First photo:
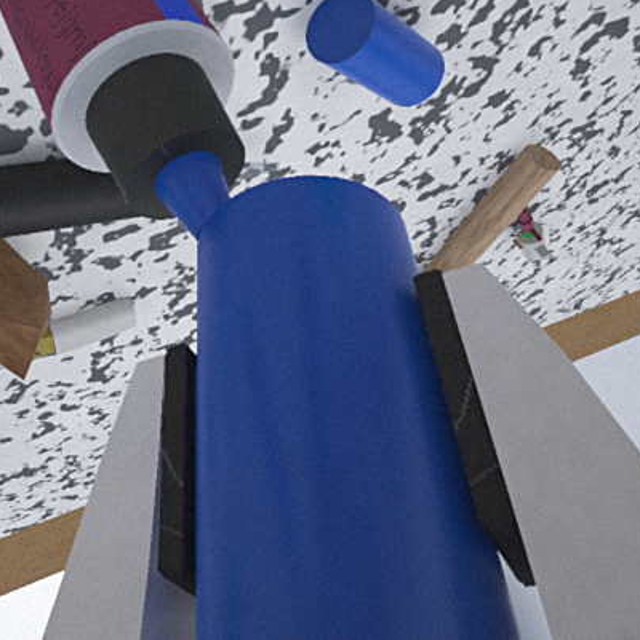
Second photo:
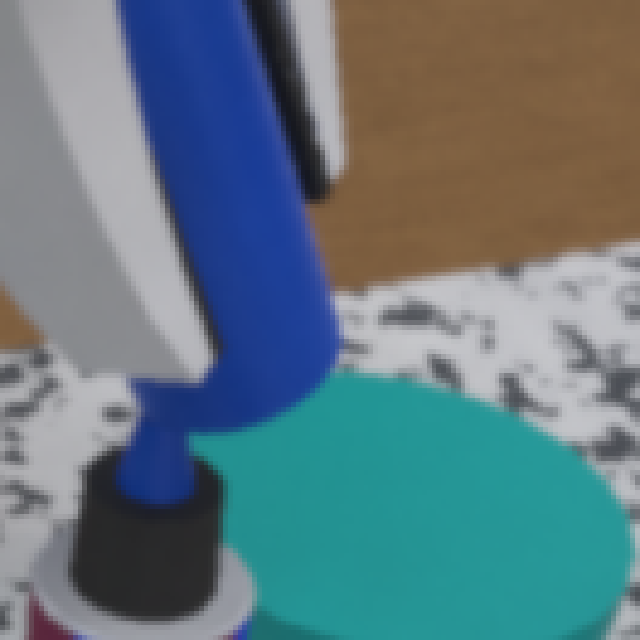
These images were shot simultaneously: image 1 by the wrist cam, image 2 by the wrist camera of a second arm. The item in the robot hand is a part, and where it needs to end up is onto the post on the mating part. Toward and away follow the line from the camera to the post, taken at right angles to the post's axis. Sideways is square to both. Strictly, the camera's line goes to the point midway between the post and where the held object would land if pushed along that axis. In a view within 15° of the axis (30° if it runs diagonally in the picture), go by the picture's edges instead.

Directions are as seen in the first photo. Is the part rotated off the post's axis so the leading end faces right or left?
right

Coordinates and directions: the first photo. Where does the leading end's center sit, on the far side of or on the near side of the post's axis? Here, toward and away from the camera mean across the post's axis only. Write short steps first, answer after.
The first photo: leading end at (299, 248), post at (217, 230)
The second photo: leading end at (238, 364), post at (163, 413)
Let g be the gap along the axis, d the offset away from the first photo's camera, and s the offset to the right in the first photo
s ≈ 5.8 mm
In the first photo it looks 5.2 mm out along the axis: 0.86 g + 0.51 d - 0.03 s = 5.2
In the second photo it looks 6.0 mm across the axis (right is positive): 0.85 d + 0.52 s = 6.0
Solving: g = 4.2 mm, d = 3.5 mm
Answer: far side

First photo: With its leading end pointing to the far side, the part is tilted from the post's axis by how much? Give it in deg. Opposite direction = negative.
17
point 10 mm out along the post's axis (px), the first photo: (265, 317)
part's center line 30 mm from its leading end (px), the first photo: (345, 592)
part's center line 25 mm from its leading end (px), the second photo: (147, 116)
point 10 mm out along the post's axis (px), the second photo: (176, 312)
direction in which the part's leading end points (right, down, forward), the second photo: [0.27, 0.65, 0.71]
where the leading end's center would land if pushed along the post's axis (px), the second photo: (231, 404)
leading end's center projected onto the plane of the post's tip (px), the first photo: (278, 216)
